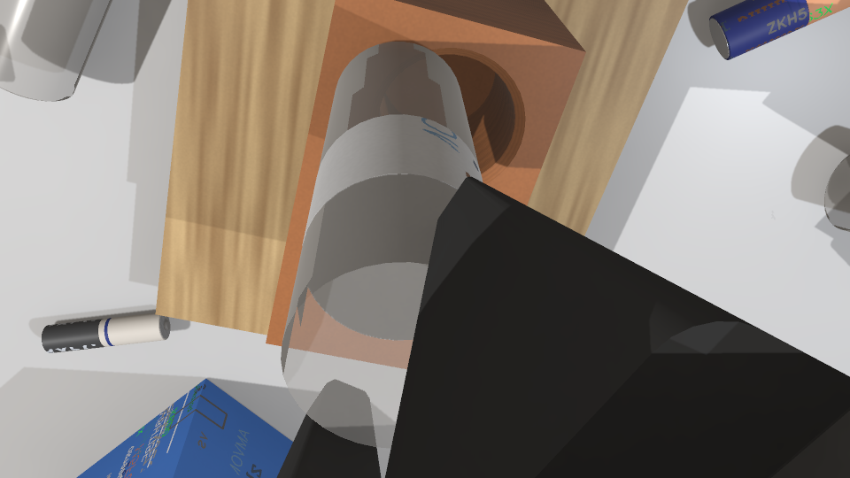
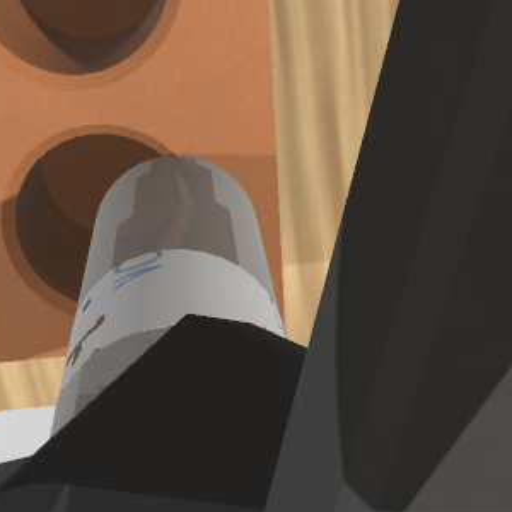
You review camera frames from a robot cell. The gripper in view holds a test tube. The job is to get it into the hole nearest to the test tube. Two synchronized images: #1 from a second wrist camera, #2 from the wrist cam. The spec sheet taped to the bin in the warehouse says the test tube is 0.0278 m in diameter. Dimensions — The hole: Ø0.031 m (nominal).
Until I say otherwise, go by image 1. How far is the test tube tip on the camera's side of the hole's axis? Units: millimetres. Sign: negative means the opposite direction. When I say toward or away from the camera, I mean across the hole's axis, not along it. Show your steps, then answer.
Image 1: tip at x=398, y=103, hole at x=447, y=125
Image 2: tip at x=176, y=235, hole at x=105, y=228
Let g be the gap along the axis, d the offset away from image 1's camera, and s the offset to the right in image 1
s ≈ -10.4 mm
In image 1 it looks -6.6 mm out along the axis: 0.37 g + 0.92 d + 0.08 s = -6.6
In image 2 it looks -1.4 mm out along the axis: 0.34 g - 0.74 d + 0.58 s = -1.4
Solving: g = 0.0 mm, d = -6.3 mm
Final answer: 6.3
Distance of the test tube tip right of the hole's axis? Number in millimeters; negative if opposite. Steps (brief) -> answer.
Tip at x=398, y=103, hole at x=447, y=125
Gap along the axis ≈ 0.2 mm
Pushed straight in, it lands at x=398, y=103
Its miss has a component of 46.9 px left
Scale that way ≈ 4.51 px/mm
Offset = 46.9 / 4.51 = 10.4 mm
Final answer: -10.4
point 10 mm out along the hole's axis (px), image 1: x=450, y=143
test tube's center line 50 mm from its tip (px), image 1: x=399, y=212
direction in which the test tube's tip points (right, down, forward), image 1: [-0.04, -0.51, 0.86]
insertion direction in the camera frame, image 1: [-0.04, -0.51, 0.86]
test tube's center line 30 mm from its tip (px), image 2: x=177, y=308
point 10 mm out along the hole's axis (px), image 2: x=101, y=250
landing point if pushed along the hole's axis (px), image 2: x=176, y=235
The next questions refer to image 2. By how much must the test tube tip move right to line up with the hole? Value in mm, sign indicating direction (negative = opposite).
-12.2
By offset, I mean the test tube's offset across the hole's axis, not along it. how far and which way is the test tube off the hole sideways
12.2 mm right
